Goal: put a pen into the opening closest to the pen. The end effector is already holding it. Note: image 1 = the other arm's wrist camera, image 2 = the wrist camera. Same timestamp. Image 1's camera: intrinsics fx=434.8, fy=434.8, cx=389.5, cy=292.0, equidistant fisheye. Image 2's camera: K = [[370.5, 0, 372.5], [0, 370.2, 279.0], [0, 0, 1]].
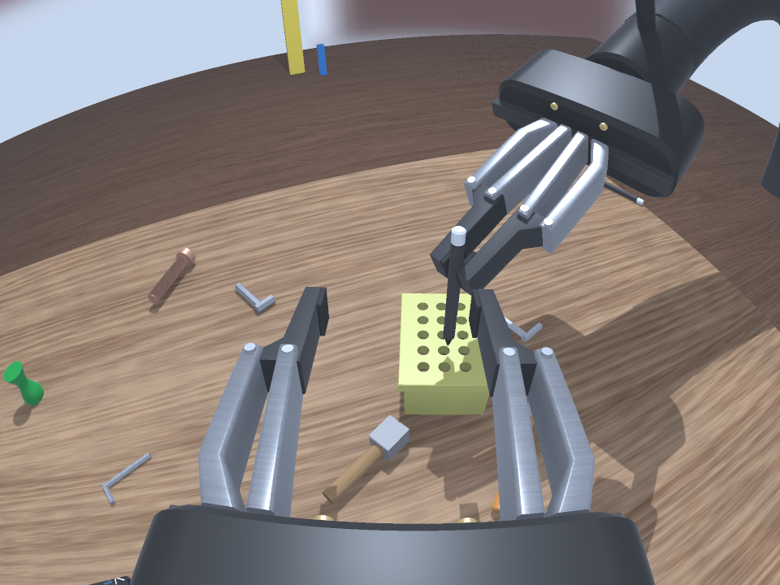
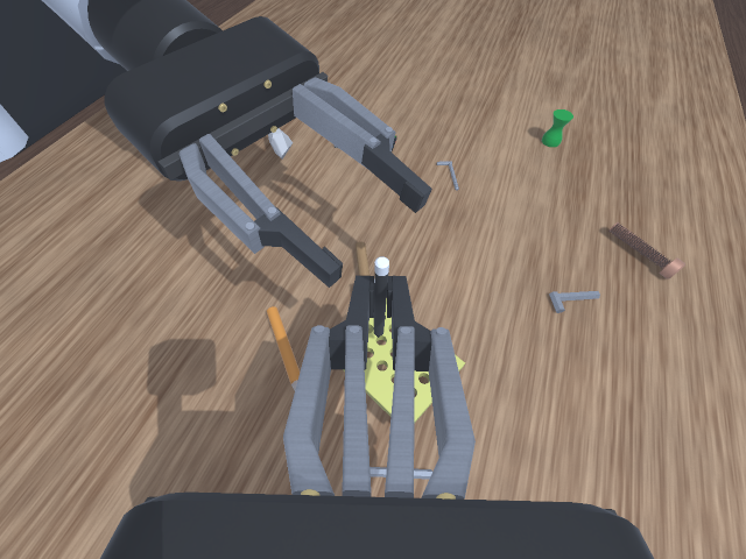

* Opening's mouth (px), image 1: x=443, y=350
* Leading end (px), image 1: x=447, y=345
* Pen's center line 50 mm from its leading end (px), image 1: x=453, y=285
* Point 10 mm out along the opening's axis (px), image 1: x=444, y=340
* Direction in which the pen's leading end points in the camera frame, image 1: [0.03, 0.72, 0.69]
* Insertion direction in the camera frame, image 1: [0.03, 0.72, 0.69]
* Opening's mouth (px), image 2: x=381, y=340
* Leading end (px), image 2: x=378, y=337
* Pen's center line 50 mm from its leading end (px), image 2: x=380, y=300
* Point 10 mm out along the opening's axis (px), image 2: x=381, y=334
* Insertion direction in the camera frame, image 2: [-0.01, 0.55, 0.83]
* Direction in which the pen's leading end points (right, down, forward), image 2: [-0.01, 0.55, 0.83]
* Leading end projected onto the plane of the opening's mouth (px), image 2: x=378, y=341
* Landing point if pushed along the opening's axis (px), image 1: x=447, y=352
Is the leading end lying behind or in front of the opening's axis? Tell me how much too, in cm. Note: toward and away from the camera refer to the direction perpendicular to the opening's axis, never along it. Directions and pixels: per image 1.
In front, 0.1 cm
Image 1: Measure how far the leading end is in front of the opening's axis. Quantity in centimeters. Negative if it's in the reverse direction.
0.1
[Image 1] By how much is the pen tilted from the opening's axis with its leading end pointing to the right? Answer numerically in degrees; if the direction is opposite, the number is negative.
0
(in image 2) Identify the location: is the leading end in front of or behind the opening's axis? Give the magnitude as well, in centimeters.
In front, 0.1 cm
